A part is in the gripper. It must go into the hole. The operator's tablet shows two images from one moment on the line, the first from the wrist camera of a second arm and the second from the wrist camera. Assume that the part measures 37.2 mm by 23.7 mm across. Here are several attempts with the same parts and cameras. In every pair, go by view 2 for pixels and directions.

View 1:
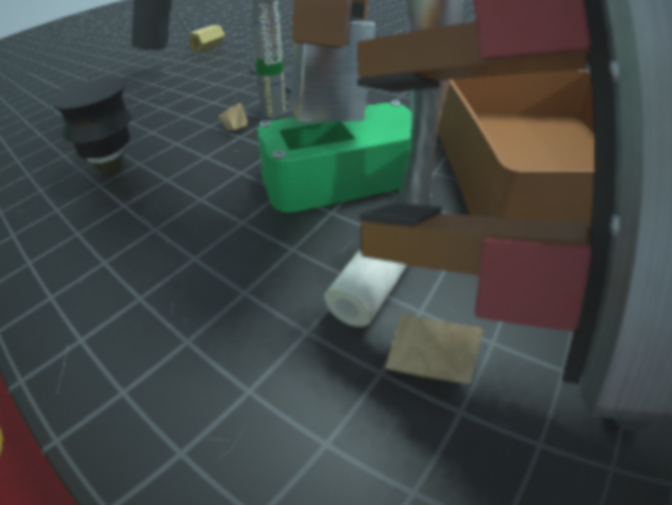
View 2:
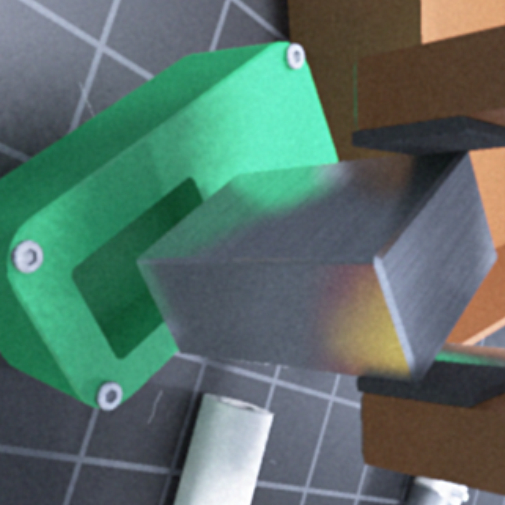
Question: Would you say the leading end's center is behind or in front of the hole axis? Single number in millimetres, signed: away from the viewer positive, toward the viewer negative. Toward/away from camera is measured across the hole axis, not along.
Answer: +4.6
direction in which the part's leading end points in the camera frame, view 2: [-0.71, 0.01, 0.71]

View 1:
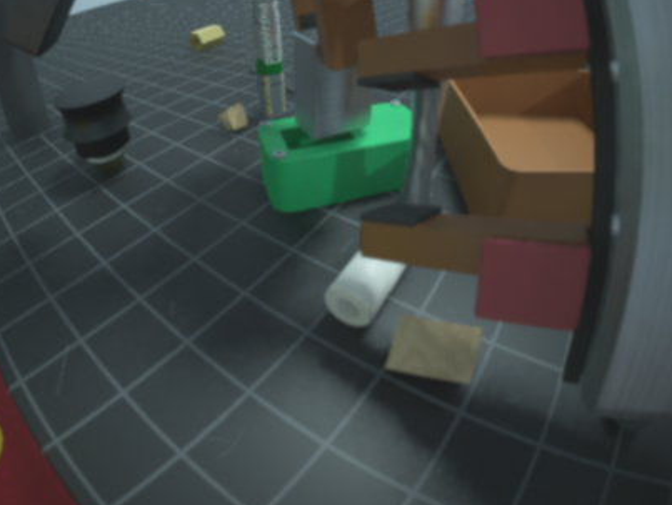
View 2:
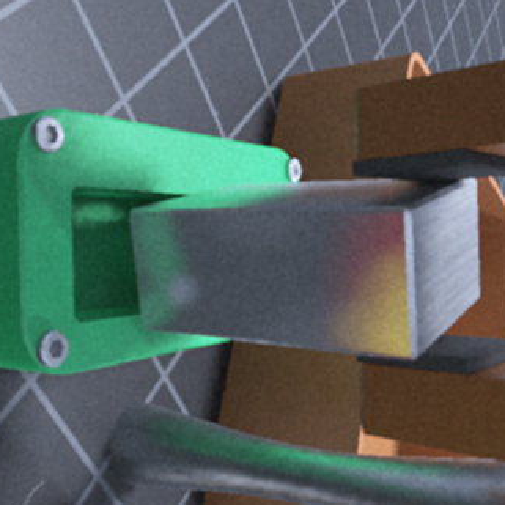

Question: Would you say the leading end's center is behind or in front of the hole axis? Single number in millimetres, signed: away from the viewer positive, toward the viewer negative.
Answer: +9.8
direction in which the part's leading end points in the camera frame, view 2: [-0.81, -0.02, 0.59]

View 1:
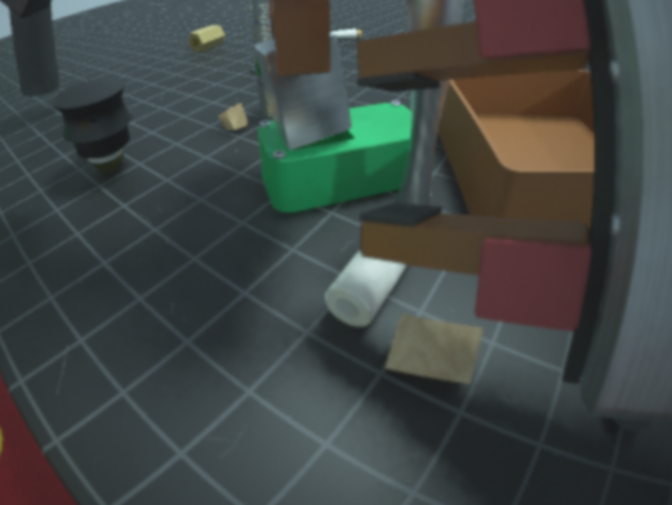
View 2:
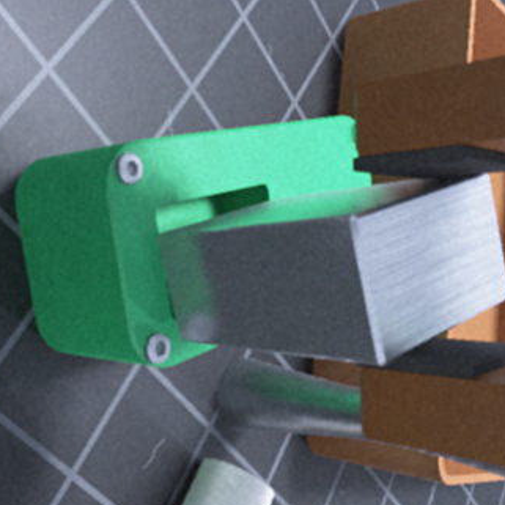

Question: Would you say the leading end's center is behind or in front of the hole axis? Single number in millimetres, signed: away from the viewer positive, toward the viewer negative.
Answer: -1.5
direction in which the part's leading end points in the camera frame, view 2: [-0.58, 0.03, 0.81]

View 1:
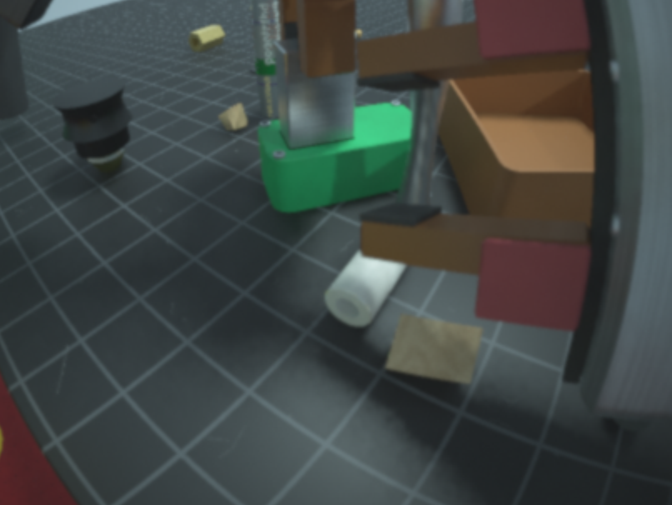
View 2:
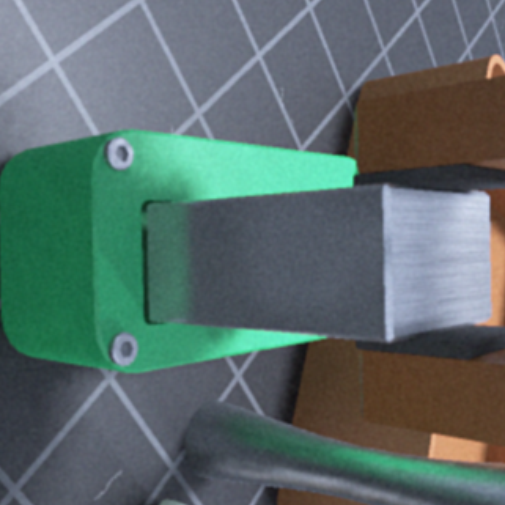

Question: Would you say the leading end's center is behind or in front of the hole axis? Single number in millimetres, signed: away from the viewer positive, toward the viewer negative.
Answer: 0.0
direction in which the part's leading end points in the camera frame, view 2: [-0.71, 0.01, 0.71]
